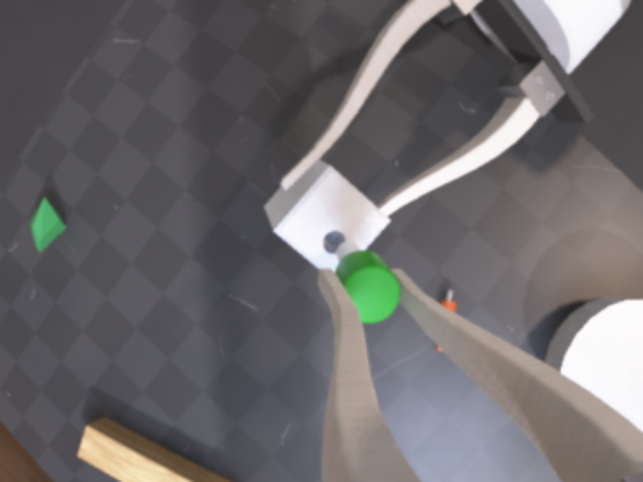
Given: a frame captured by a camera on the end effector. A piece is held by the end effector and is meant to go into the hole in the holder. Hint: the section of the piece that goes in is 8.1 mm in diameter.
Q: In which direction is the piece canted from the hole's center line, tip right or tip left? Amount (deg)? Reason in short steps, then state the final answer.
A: Tip at x=348, y=253
30 mm back along its center line: x=364, y=283
If it were straight, that would be at x=370, y=280
The difference has a component of 5.9 px left
At about 3.43 px/mm, that's 5.9 / 3.43 = 1.7 mm
Its back end leans asin(1.7 / 30) = 3° that way, so its tip points right
=> right, 3 degrees
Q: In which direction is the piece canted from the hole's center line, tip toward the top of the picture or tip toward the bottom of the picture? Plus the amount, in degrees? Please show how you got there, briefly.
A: Tip at x=348, y=253
30 mm back along its center line: x=364, y=283
If it were straight, that would be at x=370, y=280
The difference has a component of 2.8 px toward the bottom of the picture
At about 3.45 px/mm, that's 2.8 / 3.45 = 0.8 mm
Its back end leans asin(0.8 / 30) = 2° that way, so its tip points toward the top of the picture
=> up, 2 degrees
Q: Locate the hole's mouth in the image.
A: x=334, y=242
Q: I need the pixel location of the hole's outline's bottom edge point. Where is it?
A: x=333, y=254
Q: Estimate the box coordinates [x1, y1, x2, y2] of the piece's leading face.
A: [336, 241, 360, 265]
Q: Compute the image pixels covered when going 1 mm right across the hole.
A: 2.8
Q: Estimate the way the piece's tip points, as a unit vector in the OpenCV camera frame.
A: [0.11, -0.33, 0.94]
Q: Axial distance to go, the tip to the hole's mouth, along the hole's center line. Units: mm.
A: 11.0 mm
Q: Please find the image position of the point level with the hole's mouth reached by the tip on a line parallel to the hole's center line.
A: x=341, y=245
